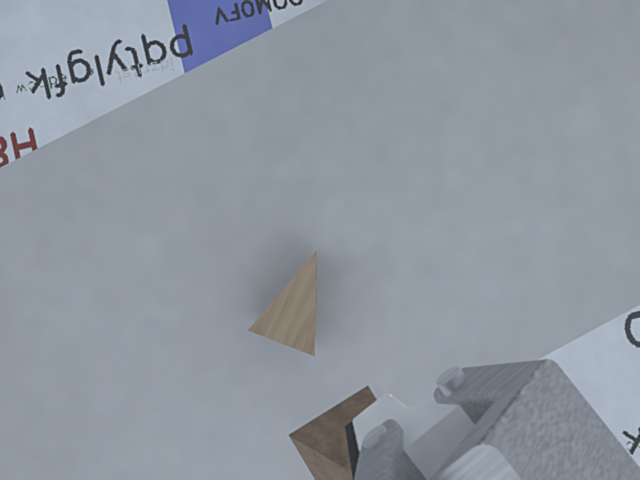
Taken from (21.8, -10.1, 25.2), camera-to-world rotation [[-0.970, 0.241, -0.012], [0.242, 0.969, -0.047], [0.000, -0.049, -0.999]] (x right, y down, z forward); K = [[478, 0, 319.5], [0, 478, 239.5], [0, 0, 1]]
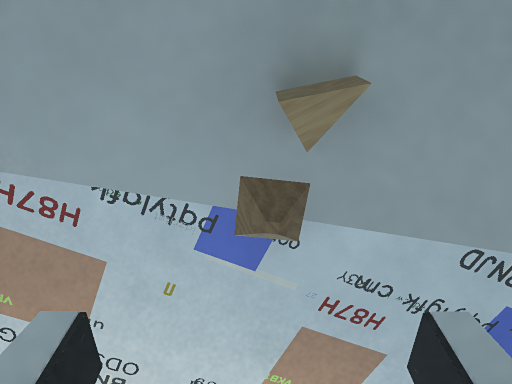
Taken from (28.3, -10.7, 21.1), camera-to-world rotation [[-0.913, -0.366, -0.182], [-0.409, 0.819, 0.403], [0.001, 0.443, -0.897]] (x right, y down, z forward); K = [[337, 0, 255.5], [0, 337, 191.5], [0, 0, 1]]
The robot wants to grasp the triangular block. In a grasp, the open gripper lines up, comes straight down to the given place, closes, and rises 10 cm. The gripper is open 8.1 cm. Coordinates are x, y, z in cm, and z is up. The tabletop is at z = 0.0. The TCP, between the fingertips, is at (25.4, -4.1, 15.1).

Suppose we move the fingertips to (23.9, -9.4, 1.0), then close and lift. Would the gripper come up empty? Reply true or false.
false
